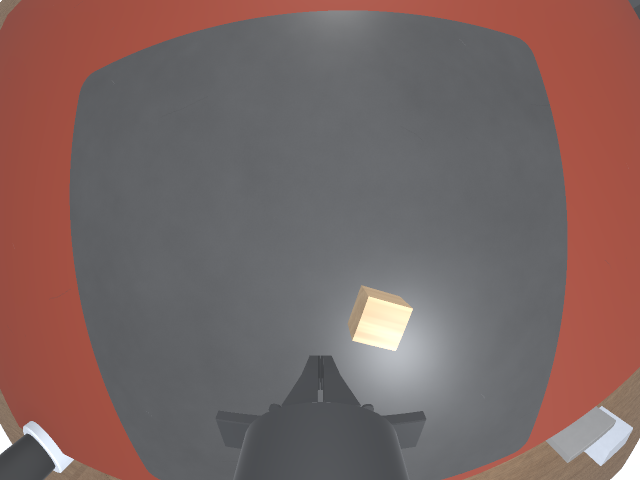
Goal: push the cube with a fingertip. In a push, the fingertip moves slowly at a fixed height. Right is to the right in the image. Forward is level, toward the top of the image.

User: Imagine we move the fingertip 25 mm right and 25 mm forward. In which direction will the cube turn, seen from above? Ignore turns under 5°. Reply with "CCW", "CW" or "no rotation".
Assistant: CW

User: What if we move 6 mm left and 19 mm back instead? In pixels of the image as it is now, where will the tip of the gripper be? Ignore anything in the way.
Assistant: (310, 386)

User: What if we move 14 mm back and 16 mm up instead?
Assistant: (320, 395)
